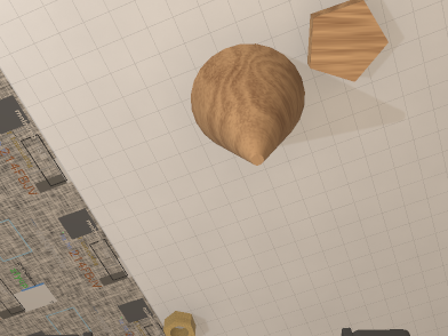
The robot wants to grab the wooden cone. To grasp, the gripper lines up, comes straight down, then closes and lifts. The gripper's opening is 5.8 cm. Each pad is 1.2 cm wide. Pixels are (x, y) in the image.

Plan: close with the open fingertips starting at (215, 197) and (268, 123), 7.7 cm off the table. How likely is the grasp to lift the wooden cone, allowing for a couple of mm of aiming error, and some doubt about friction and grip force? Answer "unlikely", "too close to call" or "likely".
likely
